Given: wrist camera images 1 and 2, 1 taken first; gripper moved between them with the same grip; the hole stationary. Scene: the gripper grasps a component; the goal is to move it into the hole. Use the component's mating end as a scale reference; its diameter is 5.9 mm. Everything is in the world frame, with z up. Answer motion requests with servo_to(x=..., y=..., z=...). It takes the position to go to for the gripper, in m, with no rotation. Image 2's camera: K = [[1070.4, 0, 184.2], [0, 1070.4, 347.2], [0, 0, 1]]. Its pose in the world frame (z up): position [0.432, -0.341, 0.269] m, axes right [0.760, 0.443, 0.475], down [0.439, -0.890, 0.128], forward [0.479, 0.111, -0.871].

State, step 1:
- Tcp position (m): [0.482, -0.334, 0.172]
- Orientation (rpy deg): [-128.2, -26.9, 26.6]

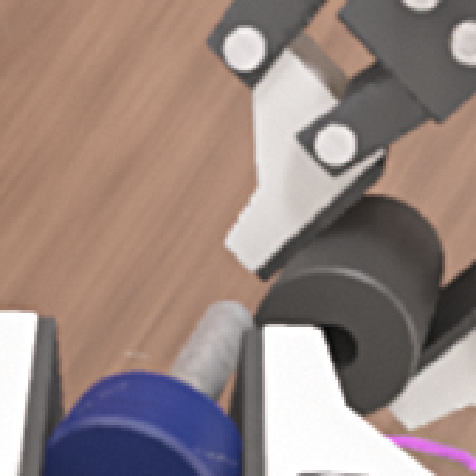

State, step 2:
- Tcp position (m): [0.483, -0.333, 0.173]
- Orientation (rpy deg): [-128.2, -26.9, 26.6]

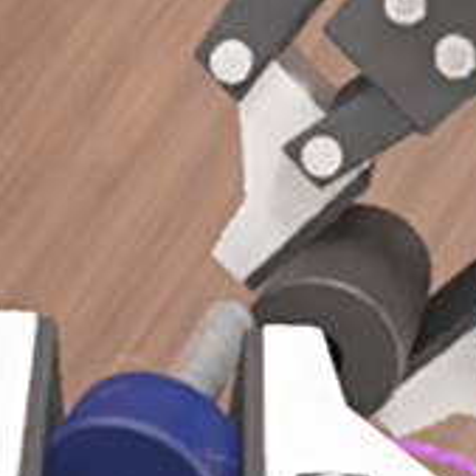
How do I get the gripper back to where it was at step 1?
servo_to(x=0.482, y=-0.334, z=0.172)
